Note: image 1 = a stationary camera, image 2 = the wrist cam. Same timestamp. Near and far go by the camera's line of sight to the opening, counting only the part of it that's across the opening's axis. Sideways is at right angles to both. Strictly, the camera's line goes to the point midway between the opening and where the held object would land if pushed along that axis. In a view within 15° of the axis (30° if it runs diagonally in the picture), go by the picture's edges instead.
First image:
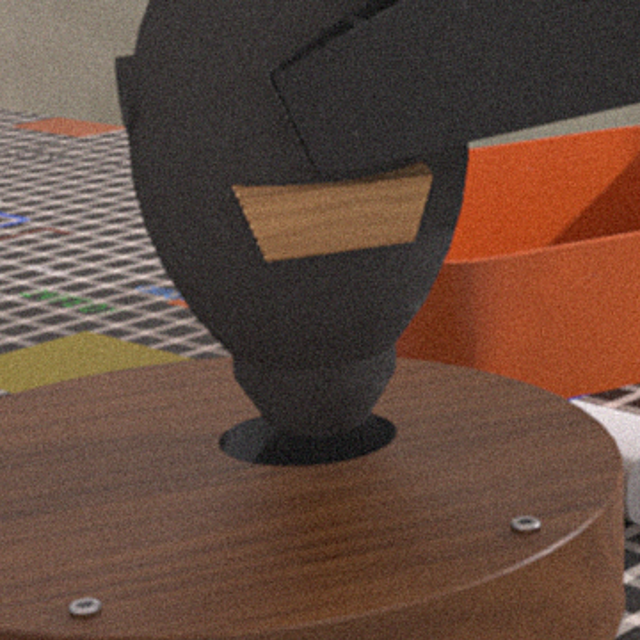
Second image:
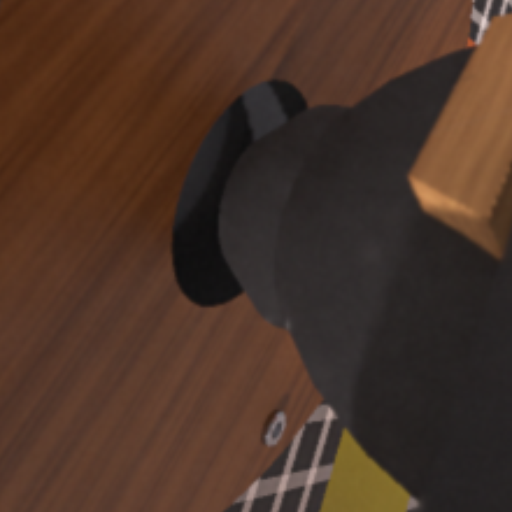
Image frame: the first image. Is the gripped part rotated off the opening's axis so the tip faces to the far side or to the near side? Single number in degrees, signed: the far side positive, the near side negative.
10

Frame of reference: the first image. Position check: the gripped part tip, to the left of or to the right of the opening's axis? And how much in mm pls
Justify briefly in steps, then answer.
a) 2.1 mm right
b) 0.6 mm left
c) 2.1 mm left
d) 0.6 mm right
Tip at [317, 410], opening at [308, 436]
Gap along the axis ≈ 5.1 mm
Pushed straight in, it lands at [319, 436]
Its miss has a component of 11.4 px right
Scale that way ≈ 5.46 px/mm
Offset = 11.4 / 5.46 = 2.1 mm
So: a
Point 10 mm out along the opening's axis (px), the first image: [304, 384]
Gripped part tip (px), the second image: [266, 202]
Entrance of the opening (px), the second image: [249, 188]
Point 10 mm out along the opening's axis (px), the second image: [301, 207]
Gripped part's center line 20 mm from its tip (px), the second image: [374, 223]
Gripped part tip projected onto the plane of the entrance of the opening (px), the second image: [240, 193]
